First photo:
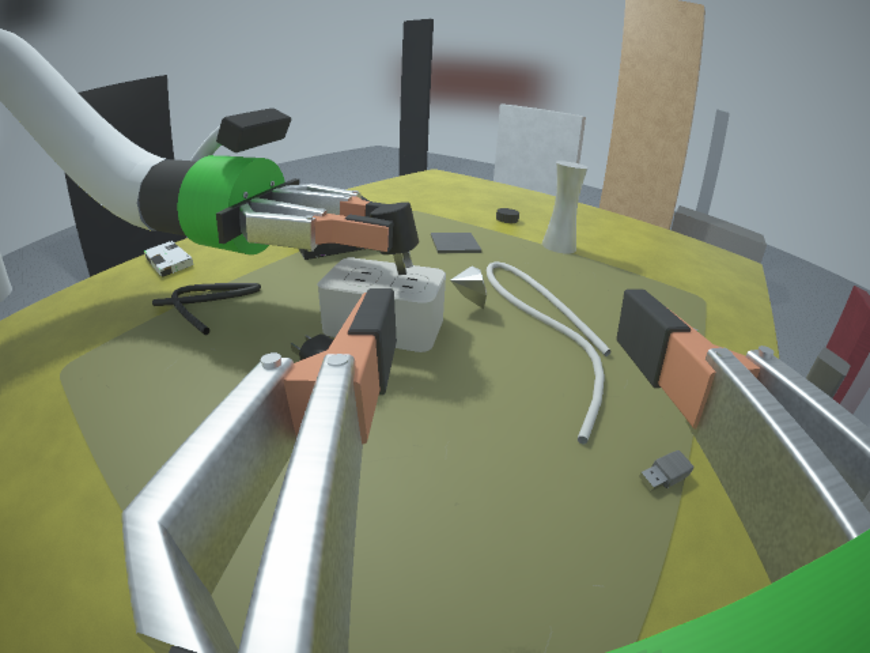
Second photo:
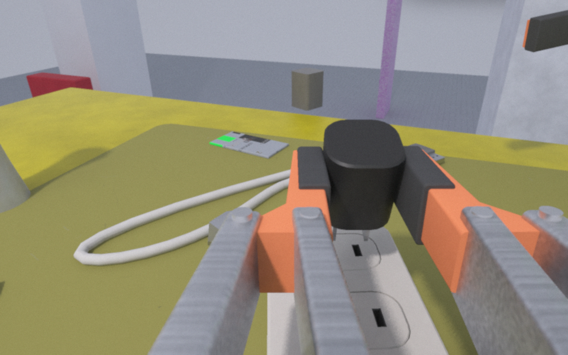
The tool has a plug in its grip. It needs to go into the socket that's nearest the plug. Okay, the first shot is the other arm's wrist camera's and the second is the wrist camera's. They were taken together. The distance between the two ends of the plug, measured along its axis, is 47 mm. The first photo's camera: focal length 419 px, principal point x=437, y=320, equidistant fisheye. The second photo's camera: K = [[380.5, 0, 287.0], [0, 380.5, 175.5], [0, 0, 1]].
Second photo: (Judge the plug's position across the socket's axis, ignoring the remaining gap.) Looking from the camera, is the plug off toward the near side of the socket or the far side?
Near side
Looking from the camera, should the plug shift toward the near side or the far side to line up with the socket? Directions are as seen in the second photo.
Far side
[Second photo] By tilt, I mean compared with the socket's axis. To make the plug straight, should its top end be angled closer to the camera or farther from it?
It should be angled farther from the camera.
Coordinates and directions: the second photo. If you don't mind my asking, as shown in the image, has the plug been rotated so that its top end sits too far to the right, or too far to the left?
Its top end sits 3° too far to the right.
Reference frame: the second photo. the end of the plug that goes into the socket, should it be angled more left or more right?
right
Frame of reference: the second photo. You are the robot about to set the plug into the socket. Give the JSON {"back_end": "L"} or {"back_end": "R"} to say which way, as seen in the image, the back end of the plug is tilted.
{"back_end": "R"}
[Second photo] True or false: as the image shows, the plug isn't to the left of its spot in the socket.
True
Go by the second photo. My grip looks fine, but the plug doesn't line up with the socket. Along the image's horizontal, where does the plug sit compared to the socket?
To the right of it.
